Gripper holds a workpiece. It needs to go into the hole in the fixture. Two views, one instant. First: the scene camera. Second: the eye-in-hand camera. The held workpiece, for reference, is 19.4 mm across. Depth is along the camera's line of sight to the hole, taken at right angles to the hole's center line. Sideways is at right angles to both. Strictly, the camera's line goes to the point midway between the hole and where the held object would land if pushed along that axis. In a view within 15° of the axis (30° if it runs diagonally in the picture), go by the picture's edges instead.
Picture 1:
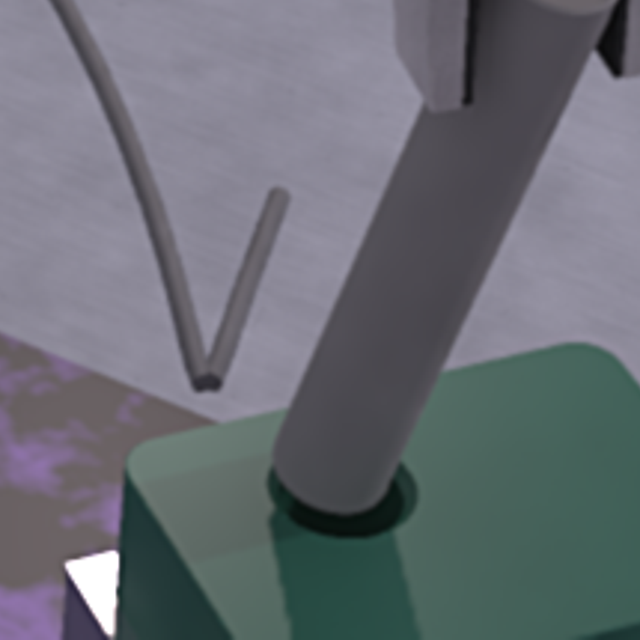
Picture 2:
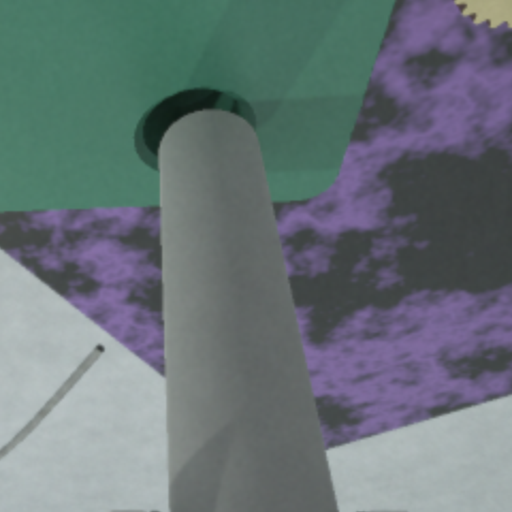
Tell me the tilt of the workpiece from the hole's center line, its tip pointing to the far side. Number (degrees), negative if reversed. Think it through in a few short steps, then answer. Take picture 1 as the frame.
If it were straight, the workpiece would be seen about 50° from end-on
It's seen about 44° from end-on
Its tail end leans 50 - 44 = 6° to the near side, so its tip points to the far side
Final answer: 6

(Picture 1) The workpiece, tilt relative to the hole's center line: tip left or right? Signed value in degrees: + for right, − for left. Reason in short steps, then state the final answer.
Tip at [329, 465]
50 mm back along its center line: [425, 256]
If it were straight, that would be at [360, 215]
The difference has a component of 69.0 px right
At about 6.57 px/mm, that's 69.0 / 6.57 = 10.5 mm
Its tail end leans asin(10.5 / 50) = 12° that way, so its tip points left
Final answer: -12

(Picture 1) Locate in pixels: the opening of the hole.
[342, 488]

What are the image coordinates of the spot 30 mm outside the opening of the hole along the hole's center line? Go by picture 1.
[360, 342]

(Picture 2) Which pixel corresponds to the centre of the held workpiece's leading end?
[208, 152]

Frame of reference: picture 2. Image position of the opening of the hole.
[194, 133]

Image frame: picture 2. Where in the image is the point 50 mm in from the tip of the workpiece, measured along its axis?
[227, 311]

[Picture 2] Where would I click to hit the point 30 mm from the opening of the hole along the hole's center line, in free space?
[218, 241]

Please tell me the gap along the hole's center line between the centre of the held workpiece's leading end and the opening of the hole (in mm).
4.6 mm

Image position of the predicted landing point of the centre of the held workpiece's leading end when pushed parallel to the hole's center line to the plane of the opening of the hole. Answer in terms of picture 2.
[204, 137]

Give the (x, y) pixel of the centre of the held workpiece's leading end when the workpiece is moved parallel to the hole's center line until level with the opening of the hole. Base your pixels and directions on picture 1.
[327, 487]
